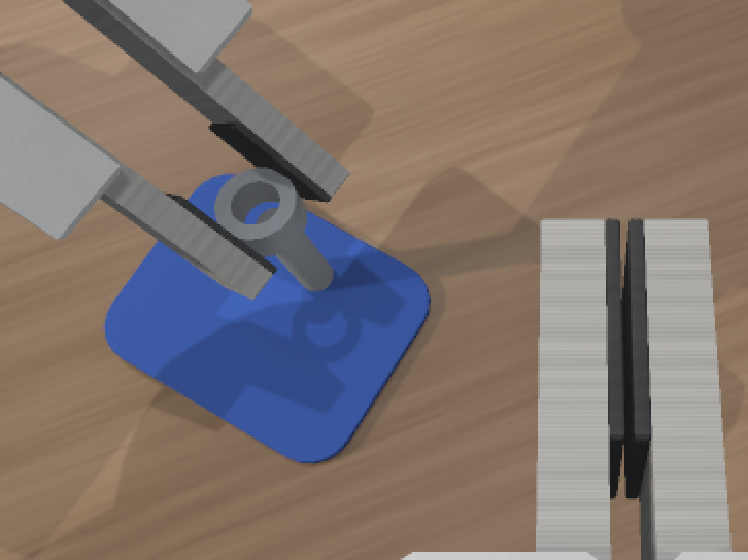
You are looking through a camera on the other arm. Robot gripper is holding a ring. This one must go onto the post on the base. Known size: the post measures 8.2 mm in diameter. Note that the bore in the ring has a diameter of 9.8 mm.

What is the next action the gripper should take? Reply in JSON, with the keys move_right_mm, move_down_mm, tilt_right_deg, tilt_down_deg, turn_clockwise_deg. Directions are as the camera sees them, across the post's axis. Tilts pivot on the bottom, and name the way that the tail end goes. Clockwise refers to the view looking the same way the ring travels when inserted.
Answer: {"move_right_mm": -1.5, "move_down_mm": -2.5, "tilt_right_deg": 1, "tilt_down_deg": 7, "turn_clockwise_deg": 0}
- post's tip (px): [273, 223]
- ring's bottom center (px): [268, 222]
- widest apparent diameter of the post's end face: 30 px
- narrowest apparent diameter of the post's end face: 26 px
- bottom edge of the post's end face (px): [271, 237]
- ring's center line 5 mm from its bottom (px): [260, 210]
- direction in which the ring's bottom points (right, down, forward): [0.03, 0.40, 0.92]
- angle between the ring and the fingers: 43°
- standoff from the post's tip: 7 mm
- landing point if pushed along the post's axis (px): [279, 235]
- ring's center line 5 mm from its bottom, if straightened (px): [260, 213]
